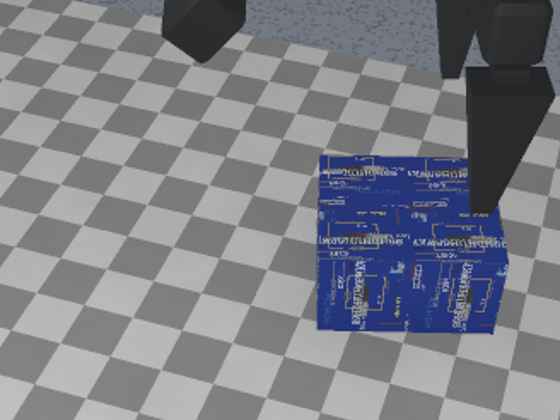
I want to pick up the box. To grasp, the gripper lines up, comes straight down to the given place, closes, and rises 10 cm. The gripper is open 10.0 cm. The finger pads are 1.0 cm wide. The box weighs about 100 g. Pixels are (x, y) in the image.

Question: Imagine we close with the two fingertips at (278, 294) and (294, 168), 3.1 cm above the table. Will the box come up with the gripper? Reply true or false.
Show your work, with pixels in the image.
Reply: Way in: clear.
Between the pads: nothing. They close 1.0 cm to the side of it.
Answer: false
